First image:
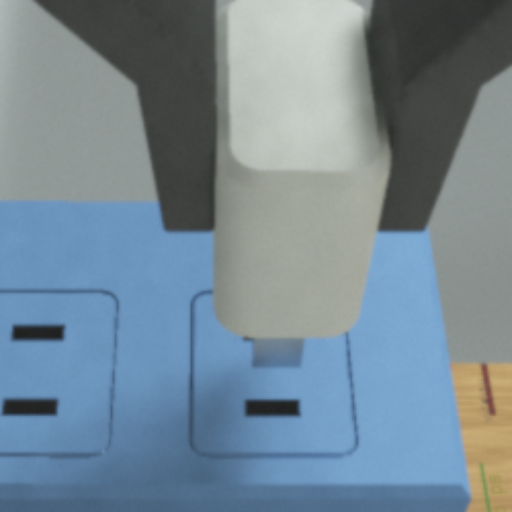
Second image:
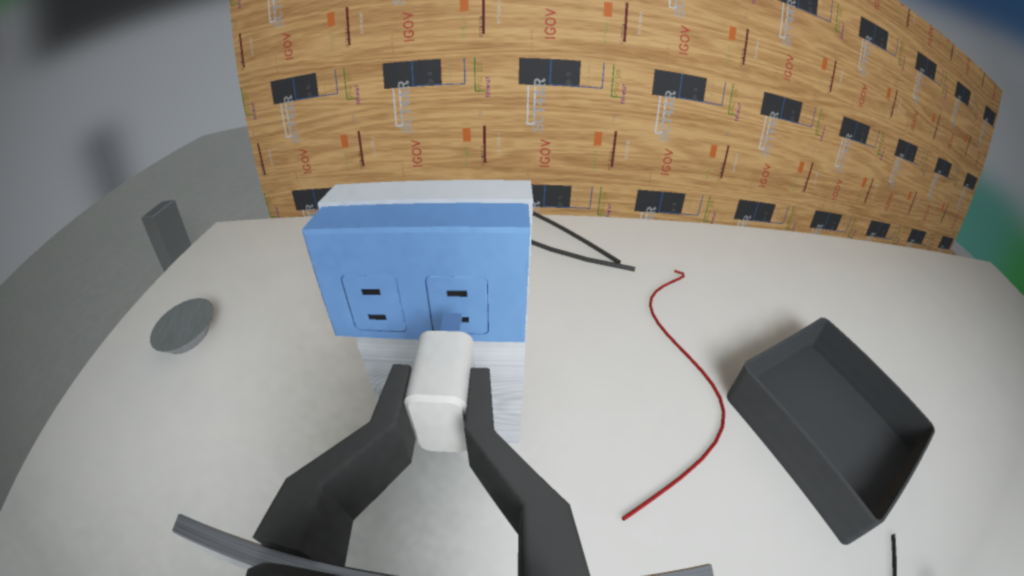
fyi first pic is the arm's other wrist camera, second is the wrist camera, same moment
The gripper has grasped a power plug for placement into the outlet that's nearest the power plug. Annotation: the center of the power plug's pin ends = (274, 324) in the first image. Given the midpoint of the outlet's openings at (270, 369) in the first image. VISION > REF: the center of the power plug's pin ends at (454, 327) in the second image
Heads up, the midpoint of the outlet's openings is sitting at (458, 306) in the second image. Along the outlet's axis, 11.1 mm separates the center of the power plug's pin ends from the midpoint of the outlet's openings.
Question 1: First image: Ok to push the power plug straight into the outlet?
Yes. It's lined up and straight, so guide it straight in.
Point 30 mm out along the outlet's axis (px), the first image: (284, 228)
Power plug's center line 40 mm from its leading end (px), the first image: (297, 95)
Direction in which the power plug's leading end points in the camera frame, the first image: [-0.01, 0.59, 0.81]
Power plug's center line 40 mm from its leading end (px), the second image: (440, 422)
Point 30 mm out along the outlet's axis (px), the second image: (448, 366)
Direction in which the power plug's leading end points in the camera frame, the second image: [0.01, -0.60, 0.80]
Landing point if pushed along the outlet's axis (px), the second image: (457, 307)
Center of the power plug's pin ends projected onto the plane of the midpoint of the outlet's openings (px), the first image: (269, 371)
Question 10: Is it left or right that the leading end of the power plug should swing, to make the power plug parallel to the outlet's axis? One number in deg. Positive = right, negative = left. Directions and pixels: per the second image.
0
